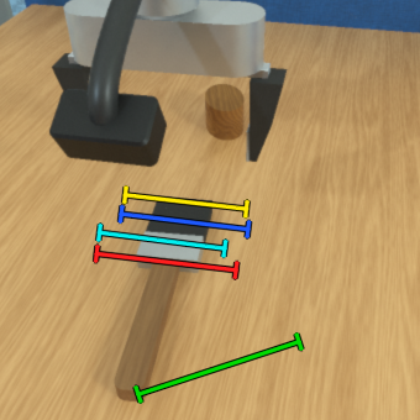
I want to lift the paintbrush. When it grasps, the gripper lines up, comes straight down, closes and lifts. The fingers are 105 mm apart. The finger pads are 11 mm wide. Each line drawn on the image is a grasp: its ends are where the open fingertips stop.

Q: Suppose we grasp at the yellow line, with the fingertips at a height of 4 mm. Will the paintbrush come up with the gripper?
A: No.
